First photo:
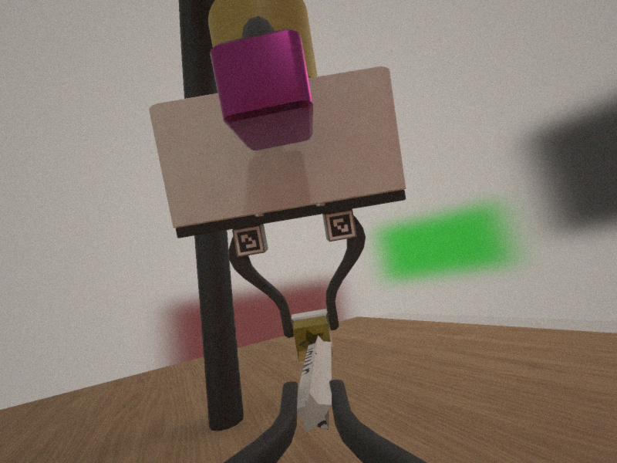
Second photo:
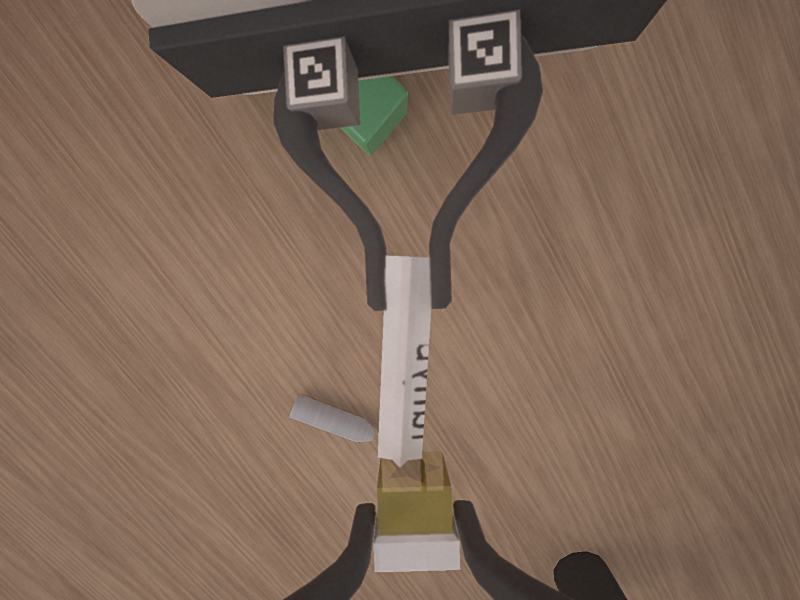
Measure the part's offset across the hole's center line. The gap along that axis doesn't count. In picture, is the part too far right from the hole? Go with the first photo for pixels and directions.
Yes
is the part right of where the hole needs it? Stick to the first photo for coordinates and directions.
yes
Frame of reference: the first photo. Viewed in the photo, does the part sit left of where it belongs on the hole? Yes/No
No
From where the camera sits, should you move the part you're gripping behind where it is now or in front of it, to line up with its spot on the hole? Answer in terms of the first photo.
In front
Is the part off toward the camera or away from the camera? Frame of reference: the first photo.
away from the camera
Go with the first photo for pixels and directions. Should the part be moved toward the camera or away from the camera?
toward the camera
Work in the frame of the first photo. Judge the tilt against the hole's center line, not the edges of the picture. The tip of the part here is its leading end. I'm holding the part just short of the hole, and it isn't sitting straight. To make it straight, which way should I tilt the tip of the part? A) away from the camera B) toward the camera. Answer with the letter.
B
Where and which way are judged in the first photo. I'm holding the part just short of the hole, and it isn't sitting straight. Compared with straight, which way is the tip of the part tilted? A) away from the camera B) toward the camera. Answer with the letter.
A
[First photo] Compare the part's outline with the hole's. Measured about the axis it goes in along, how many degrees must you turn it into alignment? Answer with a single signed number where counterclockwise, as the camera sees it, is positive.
+16 degrees
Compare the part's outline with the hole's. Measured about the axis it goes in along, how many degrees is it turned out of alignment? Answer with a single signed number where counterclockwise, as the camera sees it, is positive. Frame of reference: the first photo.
-16 degrees
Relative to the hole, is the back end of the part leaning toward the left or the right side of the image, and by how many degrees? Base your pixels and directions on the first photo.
Toward the left side, 5 degrees
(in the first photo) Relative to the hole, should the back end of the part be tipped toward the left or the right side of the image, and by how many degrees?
Toward the right side, 5 degrees
